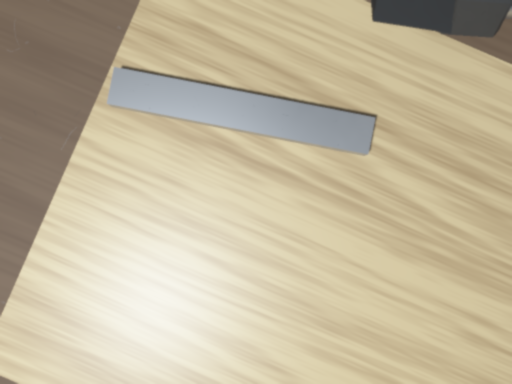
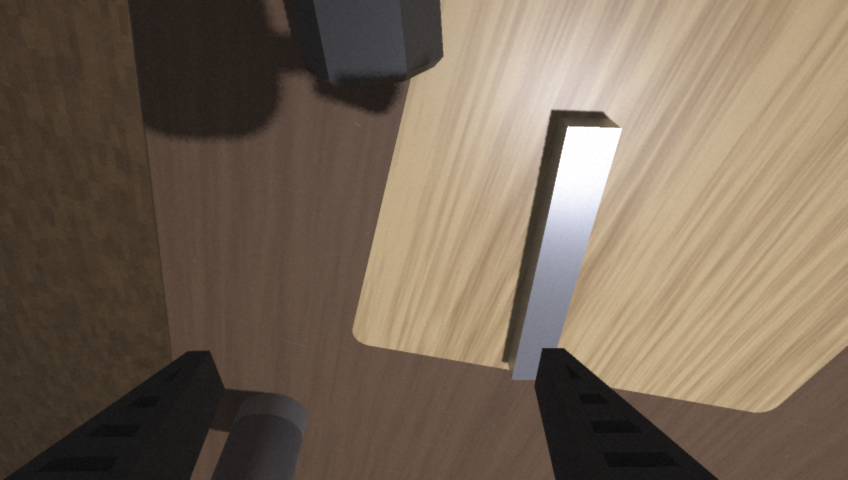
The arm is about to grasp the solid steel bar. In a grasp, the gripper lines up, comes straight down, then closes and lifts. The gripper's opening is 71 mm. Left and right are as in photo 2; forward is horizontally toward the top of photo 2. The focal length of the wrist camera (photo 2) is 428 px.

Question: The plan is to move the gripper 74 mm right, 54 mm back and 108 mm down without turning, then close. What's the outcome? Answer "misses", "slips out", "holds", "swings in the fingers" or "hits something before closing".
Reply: holds

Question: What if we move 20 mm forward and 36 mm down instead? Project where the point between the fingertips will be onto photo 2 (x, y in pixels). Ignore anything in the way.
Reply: (384, 210)

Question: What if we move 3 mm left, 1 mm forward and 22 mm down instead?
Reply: (371, 299)
